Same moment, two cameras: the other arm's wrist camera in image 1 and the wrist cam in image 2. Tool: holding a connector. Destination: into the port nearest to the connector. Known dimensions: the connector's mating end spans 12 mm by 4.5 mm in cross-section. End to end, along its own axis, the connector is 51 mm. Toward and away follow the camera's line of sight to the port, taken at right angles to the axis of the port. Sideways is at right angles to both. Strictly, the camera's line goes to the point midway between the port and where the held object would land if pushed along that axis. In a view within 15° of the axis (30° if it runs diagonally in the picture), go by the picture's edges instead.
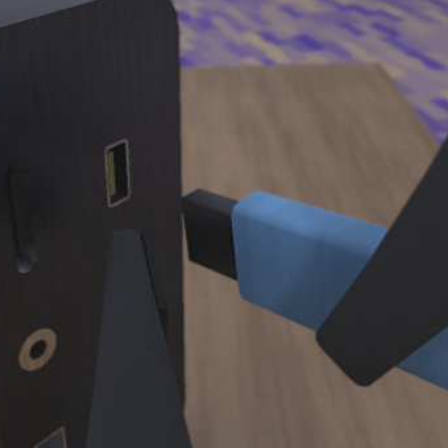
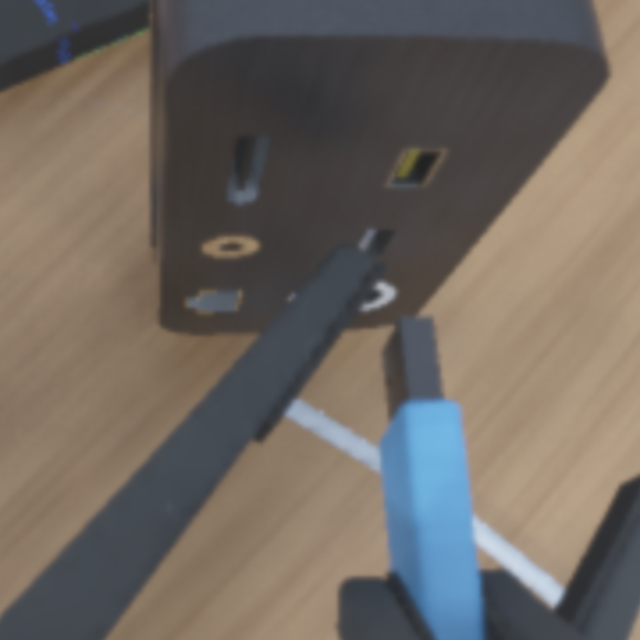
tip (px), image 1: (193, 224)
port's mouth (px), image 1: (117, 173)
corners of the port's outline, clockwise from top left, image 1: (106, 149), (125, 140), (128, 196), (110, 205)
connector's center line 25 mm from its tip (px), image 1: (321, 271)
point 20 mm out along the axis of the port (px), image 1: (193, 210)
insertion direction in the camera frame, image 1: [-0.65, -0.28, 0.71]
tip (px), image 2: (406, 334)
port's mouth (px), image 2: (415, 168)
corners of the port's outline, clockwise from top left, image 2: (407, 149), (444, 149), (422, 186), (388, 186)
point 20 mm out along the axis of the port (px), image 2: (432, 307)
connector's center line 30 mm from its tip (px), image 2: (431, 562)
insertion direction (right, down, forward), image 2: [-0.05, -0.98, 0.19]
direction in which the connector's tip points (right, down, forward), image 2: [-0.03, -0.95, 0.32]
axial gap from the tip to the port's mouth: 23.7 mm
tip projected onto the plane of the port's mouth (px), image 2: (386, 166)
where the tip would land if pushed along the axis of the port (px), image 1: (101, 177)
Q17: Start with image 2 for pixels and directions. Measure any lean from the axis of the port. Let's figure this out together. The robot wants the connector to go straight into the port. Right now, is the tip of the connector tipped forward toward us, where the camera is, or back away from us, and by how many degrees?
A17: Back away from us, 8 degrees.
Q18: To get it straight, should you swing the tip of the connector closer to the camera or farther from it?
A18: closer
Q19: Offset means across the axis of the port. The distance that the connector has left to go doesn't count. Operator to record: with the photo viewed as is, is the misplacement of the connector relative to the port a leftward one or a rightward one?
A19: Leftward
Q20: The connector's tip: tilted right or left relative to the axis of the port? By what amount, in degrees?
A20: left, 1 degree
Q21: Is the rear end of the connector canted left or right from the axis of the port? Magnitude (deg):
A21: right, 1 degree
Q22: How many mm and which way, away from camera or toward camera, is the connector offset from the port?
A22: 1.9 mm toward the camera.
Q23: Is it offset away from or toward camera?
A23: Toward
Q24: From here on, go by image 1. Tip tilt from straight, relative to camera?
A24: 6° away from the camera.
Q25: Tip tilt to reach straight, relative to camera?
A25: 6° toward the camera.
